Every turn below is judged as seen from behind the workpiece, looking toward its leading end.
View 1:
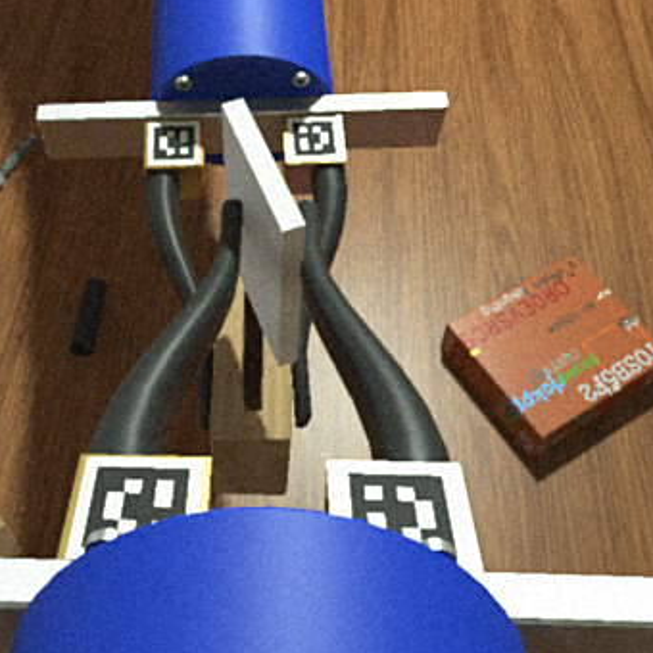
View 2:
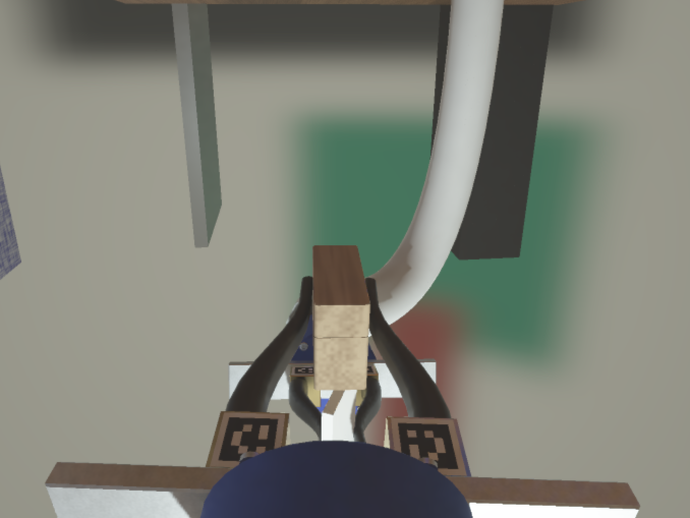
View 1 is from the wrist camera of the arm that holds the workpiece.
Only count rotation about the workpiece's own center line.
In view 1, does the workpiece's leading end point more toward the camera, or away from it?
Away

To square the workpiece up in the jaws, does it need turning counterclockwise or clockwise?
Clockwise
